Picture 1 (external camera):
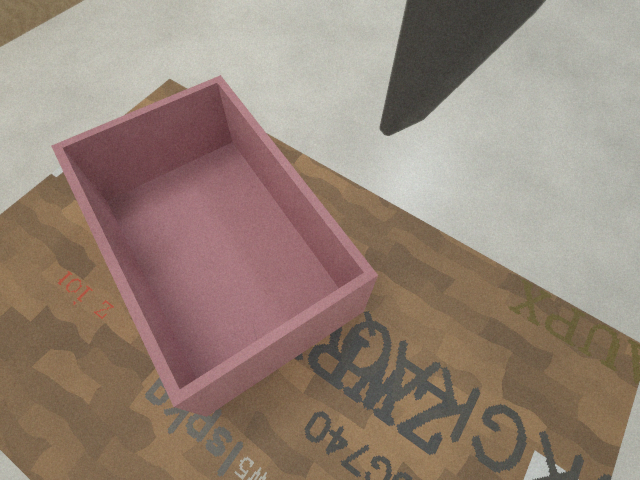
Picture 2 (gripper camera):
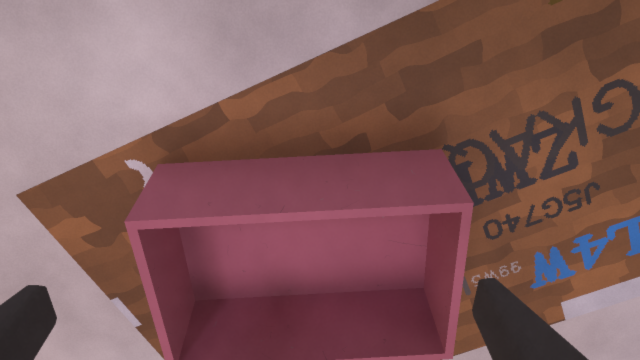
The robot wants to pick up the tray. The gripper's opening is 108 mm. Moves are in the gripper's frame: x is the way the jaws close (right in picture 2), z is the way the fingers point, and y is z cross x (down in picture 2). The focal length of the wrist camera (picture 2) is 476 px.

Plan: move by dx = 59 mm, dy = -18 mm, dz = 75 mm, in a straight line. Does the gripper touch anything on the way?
No

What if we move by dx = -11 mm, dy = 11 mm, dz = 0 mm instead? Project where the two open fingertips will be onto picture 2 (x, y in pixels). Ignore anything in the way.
(18, 333) and (427, 326)

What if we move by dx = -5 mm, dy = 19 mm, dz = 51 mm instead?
(117, 242) and (410, 239)

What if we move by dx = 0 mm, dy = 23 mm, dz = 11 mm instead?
(90, 334) and (450, 328)
